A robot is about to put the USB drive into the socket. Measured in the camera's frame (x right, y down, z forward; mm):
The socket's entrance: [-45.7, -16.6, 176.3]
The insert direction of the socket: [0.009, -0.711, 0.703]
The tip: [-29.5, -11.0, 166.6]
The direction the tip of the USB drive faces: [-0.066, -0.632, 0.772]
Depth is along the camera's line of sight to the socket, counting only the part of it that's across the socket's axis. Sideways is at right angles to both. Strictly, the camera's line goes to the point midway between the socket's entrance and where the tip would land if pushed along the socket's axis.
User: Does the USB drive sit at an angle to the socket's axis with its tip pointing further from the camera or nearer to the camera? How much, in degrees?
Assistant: further, 7°

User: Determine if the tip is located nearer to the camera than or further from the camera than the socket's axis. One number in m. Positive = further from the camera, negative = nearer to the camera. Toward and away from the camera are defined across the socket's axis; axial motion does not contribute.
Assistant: -0.0081

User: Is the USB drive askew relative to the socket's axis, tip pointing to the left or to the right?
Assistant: left

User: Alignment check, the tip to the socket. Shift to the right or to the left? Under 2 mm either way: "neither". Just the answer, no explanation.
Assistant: left
